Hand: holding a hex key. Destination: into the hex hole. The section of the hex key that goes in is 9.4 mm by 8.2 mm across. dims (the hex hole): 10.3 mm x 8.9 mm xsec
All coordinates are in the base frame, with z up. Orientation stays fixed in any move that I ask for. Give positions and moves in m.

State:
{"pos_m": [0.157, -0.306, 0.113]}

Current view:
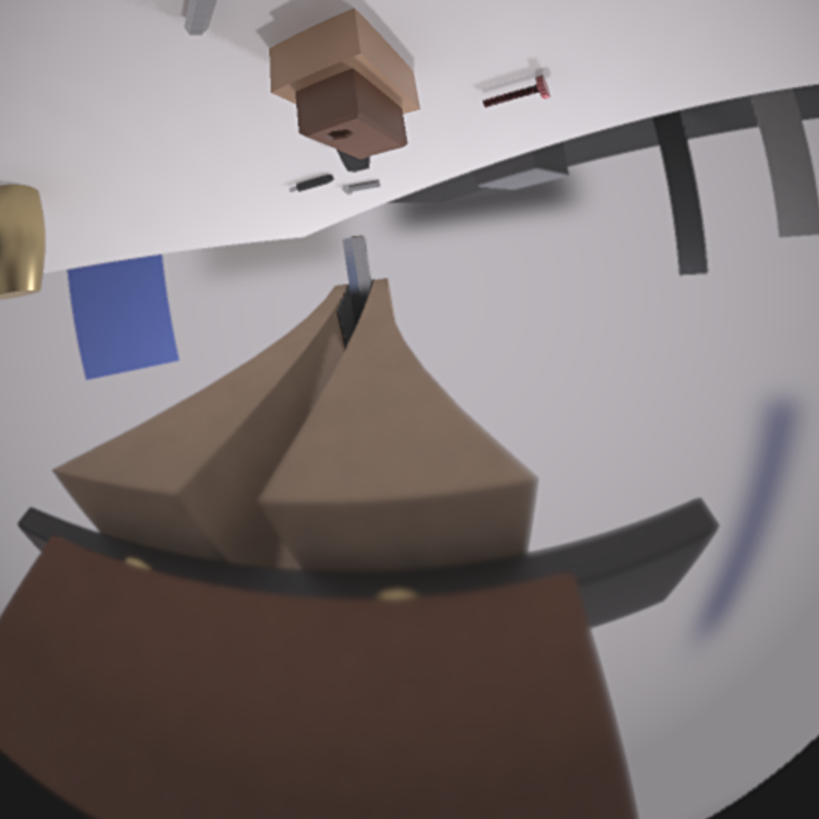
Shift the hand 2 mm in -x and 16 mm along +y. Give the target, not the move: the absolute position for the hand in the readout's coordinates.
[0.155, -0.290, 0.113]
